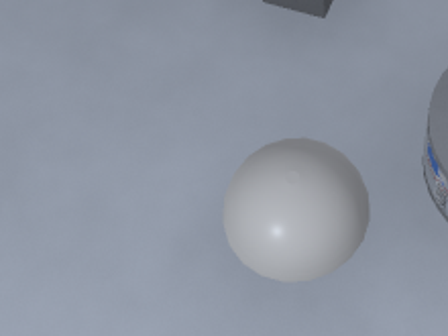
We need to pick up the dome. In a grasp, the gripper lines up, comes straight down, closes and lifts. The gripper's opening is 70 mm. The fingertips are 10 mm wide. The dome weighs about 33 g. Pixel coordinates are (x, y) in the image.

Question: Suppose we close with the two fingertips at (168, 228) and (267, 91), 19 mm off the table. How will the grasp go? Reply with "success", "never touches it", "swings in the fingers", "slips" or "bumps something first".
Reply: never touches it
